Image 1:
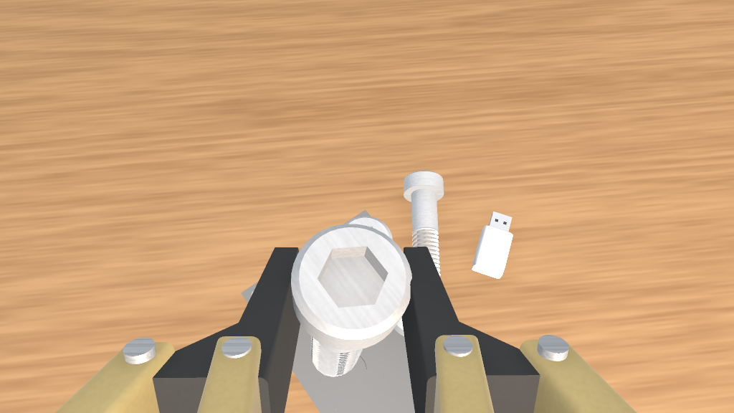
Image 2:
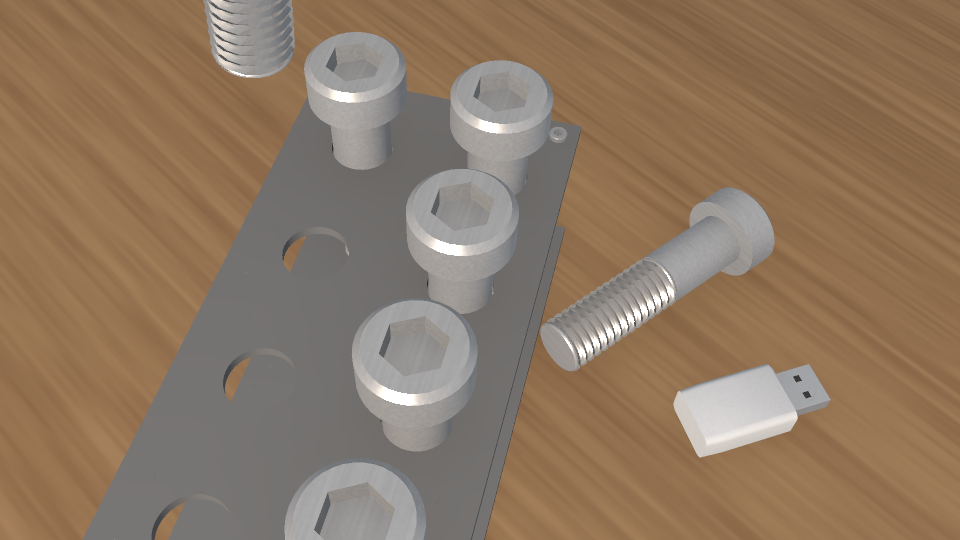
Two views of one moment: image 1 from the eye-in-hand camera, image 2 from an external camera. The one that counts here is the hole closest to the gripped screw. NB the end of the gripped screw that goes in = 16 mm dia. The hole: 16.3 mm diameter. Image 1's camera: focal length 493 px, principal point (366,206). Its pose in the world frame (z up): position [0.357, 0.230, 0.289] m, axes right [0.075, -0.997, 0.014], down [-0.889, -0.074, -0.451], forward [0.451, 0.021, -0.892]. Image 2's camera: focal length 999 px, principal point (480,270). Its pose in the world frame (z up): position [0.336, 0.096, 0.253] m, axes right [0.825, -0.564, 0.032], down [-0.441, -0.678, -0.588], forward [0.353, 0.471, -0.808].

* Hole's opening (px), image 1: (348,370)
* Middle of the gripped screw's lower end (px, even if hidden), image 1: (334,352)
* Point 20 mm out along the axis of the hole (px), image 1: (347,362)
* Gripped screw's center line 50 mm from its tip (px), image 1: (344,310)
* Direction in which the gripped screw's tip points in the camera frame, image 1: [-0.11, 0.47, 0.88]
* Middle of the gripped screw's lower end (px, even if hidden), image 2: (254,50)
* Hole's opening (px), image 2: (315,253)
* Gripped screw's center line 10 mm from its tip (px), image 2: (249,11)
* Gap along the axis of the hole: 64.9 mm
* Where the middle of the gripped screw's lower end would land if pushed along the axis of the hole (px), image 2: (293,252)
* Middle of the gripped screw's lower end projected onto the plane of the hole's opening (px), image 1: (340,379)
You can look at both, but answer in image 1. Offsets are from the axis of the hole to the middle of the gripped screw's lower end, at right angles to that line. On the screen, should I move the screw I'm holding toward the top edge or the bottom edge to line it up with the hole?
top
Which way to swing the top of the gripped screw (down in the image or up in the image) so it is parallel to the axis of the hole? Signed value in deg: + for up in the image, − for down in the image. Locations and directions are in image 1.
-1.2
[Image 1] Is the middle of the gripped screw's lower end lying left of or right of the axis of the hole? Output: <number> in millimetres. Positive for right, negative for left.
-3.4
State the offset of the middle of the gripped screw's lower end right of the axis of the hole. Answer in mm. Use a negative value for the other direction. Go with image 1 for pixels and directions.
-3.4
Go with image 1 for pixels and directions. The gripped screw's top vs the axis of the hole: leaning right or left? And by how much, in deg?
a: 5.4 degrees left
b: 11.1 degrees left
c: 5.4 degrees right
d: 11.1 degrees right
c
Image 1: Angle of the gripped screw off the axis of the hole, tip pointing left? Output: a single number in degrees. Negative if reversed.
5.4
